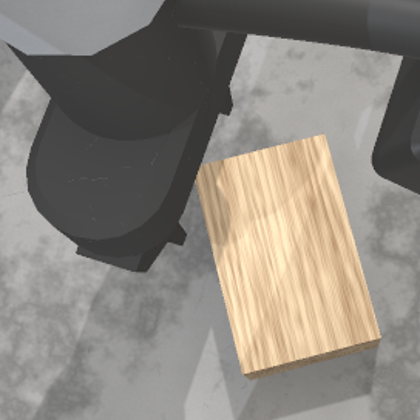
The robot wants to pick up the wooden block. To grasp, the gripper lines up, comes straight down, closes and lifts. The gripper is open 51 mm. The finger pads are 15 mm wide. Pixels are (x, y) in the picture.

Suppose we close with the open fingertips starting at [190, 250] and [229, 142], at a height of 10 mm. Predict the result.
It slips out as the fingers close.
